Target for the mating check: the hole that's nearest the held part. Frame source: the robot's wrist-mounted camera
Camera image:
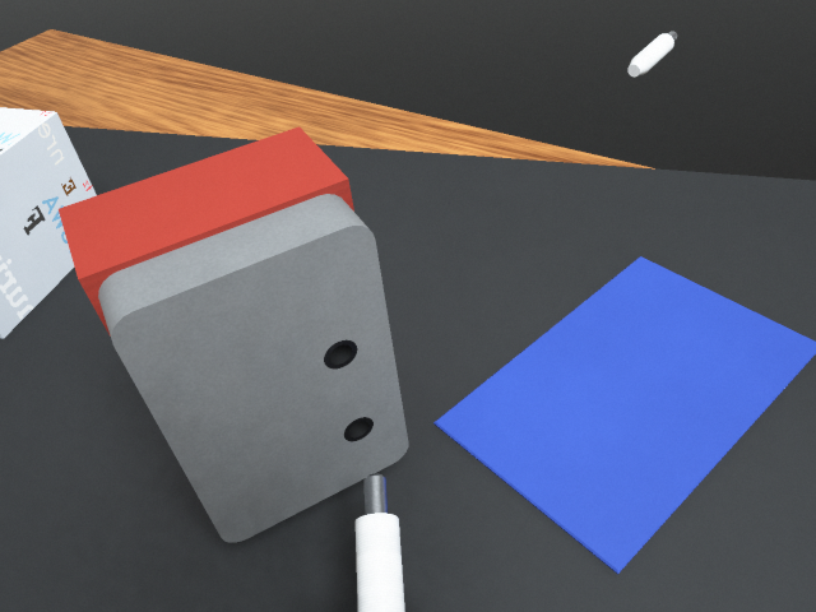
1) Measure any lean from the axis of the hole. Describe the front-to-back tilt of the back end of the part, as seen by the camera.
Leaning away from the camera
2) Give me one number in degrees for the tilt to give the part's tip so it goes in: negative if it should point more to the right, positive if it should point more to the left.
+27°
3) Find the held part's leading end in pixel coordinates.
x=374, y=476
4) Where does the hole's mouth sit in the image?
x=358, y=429
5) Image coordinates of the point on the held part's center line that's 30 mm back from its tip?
x=381, y=605
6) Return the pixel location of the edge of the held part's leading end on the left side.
x=367, y=477
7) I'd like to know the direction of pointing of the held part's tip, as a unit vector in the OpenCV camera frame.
[-0.07, -0.81, 0.58]
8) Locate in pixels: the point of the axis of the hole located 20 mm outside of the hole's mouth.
x=393, y=486
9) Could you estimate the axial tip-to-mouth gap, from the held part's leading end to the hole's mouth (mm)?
15 mm
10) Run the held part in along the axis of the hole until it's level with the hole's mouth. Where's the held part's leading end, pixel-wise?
x=349, y=434
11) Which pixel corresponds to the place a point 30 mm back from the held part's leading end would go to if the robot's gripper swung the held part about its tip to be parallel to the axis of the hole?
x=435, y=577
